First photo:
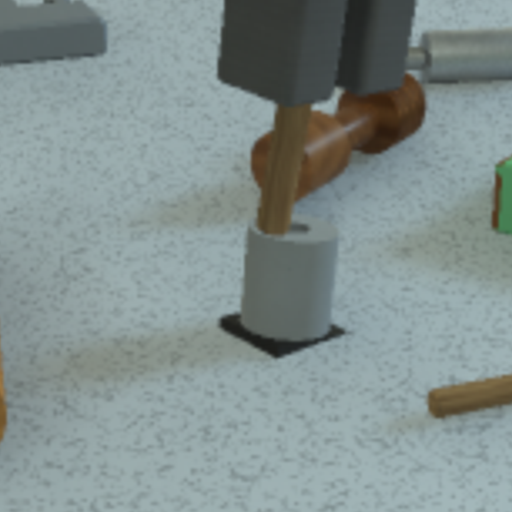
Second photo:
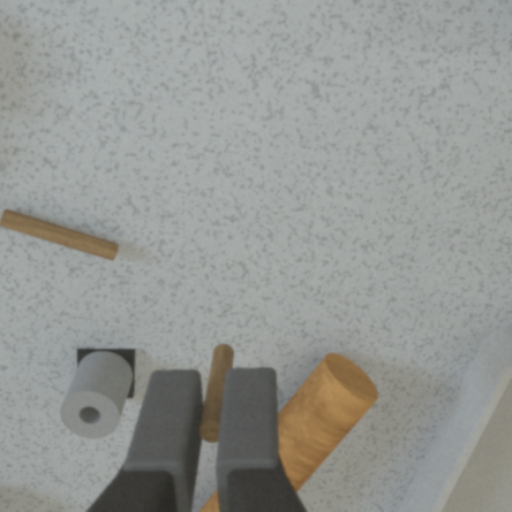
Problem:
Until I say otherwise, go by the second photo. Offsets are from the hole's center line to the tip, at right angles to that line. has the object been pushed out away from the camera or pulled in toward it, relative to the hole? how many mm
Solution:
pulled in toward the camera, 36.8 mm
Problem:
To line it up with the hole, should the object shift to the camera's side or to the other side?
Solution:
the other side
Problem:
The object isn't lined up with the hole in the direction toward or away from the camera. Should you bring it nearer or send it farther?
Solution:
Farther
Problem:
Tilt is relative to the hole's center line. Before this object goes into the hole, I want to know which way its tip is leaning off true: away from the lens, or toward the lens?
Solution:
Away from the lens
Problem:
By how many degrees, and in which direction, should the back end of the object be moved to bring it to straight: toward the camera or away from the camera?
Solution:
6.5°, away from the camera
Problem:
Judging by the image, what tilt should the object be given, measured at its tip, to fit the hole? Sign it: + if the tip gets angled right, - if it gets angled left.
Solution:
-2.0°
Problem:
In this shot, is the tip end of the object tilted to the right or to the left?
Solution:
It's tilted to the right.
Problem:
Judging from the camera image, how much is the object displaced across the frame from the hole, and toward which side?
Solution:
26.1 mm toward the right
